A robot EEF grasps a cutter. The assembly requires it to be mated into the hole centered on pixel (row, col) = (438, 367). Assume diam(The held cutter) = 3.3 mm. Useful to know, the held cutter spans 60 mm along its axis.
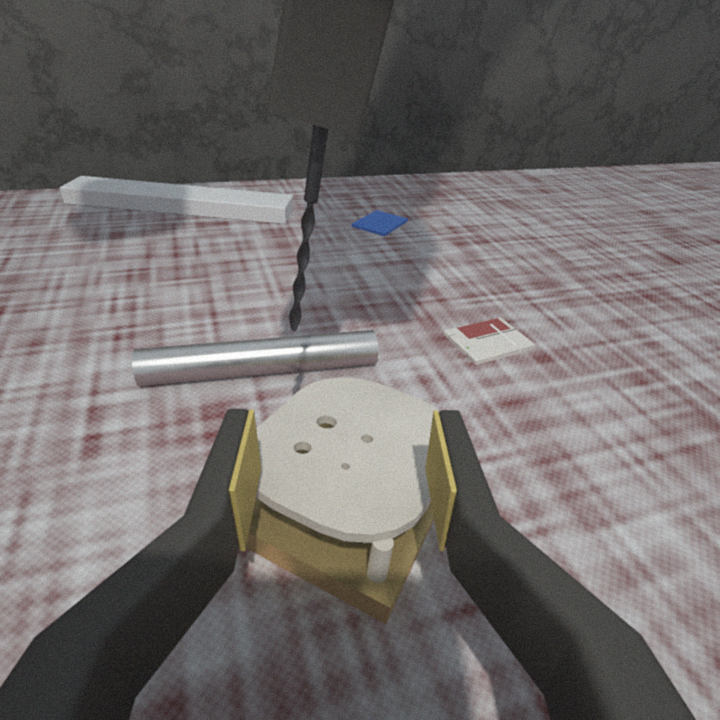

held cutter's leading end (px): [293, 328]
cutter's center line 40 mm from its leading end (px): [315, 169]
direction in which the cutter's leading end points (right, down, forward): [-0.18, 0.84, 0.50]
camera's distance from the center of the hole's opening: 14.4 cm
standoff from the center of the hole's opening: 30.8 mm
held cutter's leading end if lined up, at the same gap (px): [380, 346]
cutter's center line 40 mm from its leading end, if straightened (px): [299, 167]
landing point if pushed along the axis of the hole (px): [289, 420]
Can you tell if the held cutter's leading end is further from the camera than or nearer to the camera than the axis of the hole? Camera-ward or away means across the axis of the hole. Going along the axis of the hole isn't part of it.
further
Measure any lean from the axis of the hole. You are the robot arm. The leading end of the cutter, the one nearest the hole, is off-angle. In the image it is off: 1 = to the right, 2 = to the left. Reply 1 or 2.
2
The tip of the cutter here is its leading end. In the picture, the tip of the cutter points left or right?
left
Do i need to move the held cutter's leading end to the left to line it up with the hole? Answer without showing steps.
no
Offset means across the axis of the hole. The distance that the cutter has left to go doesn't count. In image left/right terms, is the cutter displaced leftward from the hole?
Yes
